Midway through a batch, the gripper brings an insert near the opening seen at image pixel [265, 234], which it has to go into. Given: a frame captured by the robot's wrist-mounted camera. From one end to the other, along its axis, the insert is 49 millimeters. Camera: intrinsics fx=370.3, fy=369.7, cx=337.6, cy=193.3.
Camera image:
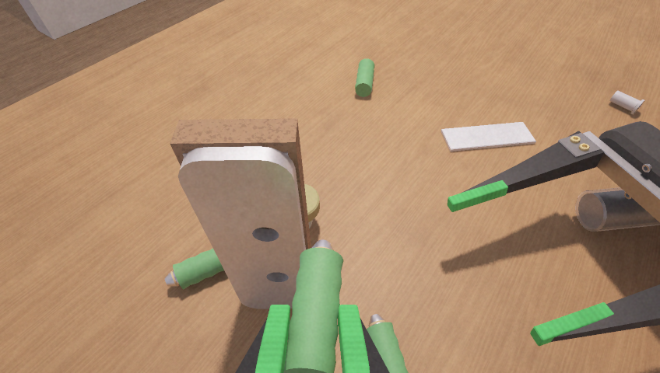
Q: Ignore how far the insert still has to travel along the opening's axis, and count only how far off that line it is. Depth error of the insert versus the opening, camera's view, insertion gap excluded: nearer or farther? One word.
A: nearer
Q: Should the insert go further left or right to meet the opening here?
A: left
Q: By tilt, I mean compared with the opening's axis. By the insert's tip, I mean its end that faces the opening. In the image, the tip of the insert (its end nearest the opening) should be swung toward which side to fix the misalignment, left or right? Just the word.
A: left
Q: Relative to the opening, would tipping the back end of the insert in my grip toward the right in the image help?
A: Yes
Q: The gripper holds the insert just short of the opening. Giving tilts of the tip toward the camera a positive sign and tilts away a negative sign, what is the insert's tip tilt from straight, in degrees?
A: -1.7°
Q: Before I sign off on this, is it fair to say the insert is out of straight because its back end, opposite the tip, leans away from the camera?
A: No
